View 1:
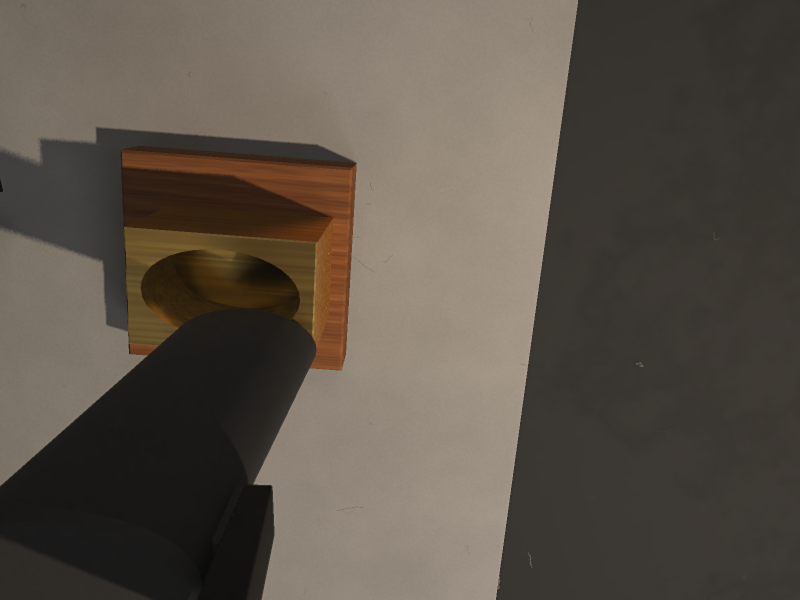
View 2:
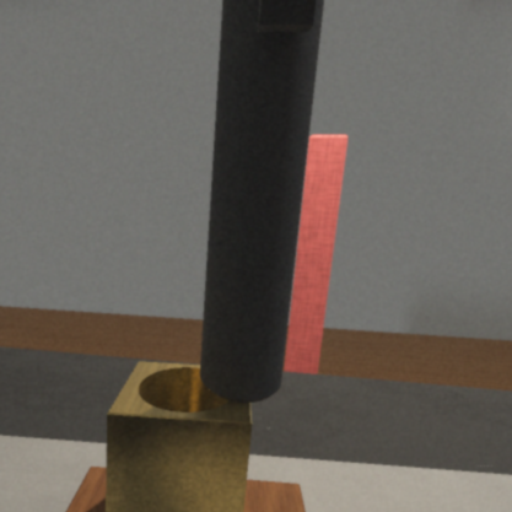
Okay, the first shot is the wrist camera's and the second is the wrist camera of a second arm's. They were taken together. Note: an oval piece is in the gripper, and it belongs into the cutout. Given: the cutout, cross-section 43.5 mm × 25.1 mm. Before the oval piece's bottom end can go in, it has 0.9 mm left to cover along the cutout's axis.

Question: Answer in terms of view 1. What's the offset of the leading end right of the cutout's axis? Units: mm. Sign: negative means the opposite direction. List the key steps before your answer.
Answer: Leading end at [245, 345], cutout at [220, 294]
Gap along the axis ≈ 0.9 mm
Pushed straight in, it lands at [246, 343]
Its miss has a component of 22.5 px right
Scale that way ≈ 3.62 px/mm
Offset = 22.5 / 3.62 = 6.2 mm
Answer: 6.2

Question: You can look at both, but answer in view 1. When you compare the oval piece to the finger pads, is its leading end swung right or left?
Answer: right

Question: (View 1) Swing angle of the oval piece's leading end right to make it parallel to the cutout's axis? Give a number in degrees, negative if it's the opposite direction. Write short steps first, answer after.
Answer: Leading end at [245, 345]
50 mm back along its center line: [179, 429]
If it were straight, that would be at [189, 429]
The difference has a component of 9.2 px left
At about 4.8 px/mm, that's 9.2 / 4.8 = 1.9 mm
Its tail end leans asin(1.9 / 50) = 2° that way, so its leading end points right
Answer: -2

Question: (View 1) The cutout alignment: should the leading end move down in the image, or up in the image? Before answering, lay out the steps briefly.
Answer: Leading end at [245, 345], cutout at [220, 294]
Gap along the axis ≈ 0.9 mm
Pushed straight in, it lands at [246, 343]
Its miss has a component of 49.2 px down in the image
Scale that way ≈ 3.46 px/mm
Offset = 49.2 / 3.46 = 14.2 mm
Answer: up

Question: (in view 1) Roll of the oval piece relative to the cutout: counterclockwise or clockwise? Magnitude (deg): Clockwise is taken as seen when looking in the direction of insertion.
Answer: counterclockwise, 3°

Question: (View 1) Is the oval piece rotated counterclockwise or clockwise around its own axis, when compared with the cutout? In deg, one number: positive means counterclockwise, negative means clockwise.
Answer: 3
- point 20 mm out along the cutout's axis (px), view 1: [198, 317]
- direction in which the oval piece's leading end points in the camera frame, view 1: [0.06, -0.29, 0.96]
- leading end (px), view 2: [239, 380]
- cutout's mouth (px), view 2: [186, 387]
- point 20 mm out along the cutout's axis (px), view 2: [190, 311]
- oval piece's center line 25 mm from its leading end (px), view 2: [247, 286]
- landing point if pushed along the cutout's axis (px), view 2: [239, 383]

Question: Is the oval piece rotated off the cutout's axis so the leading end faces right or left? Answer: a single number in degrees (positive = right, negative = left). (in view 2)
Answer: 0
